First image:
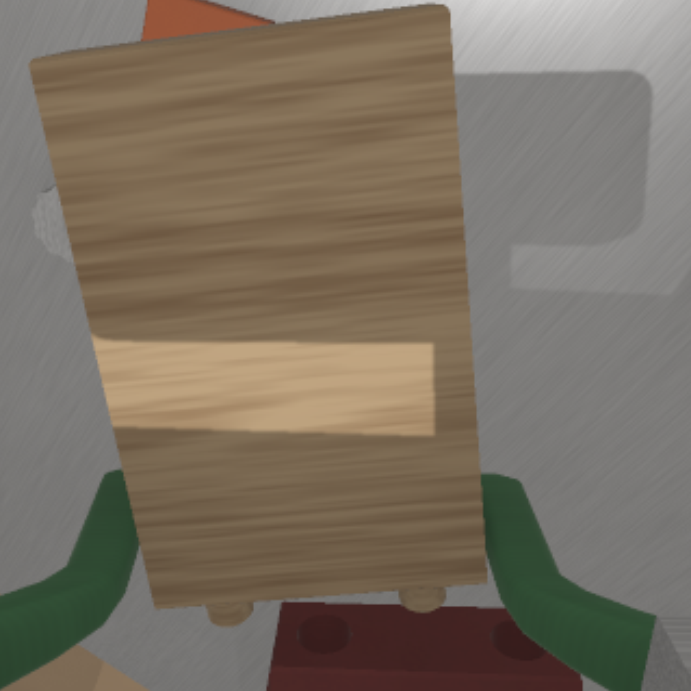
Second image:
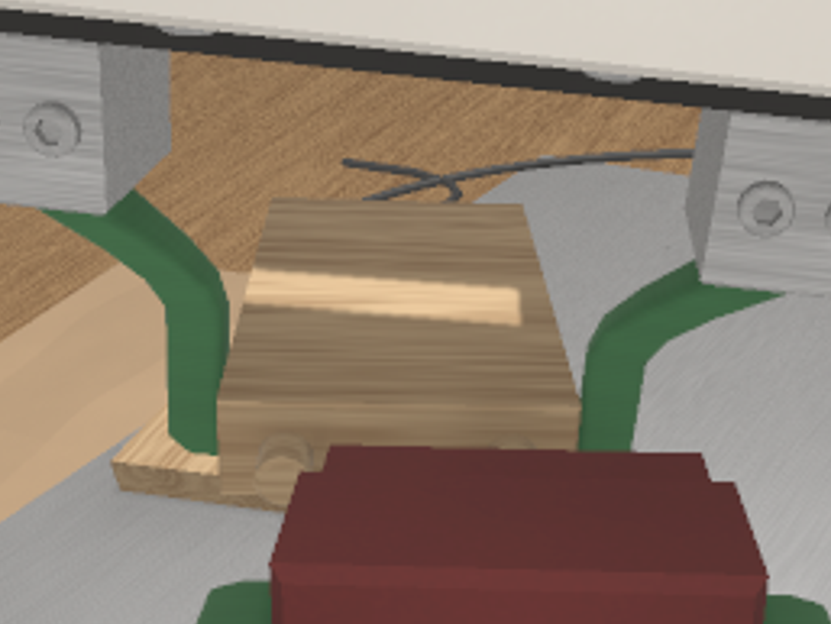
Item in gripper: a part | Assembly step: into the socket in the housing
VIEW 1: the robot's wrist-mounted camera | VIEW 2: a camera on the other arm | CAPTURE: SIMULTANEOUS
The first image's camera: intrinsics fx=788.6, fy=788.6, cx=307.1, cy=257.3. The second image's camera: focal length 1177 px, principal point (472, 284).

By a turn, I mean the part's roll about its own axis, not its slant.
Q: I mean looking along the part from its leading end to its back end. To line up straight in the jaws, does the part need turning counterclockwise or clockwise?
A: Clockwise

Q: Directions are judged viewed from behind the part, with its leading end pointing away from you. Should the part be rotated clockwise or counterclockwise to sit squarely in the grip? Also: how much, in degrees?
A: 2° counterclockwise

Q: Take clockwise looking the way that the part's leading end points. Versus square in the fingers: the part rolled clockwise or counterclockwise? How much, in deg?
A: 2° clockwise
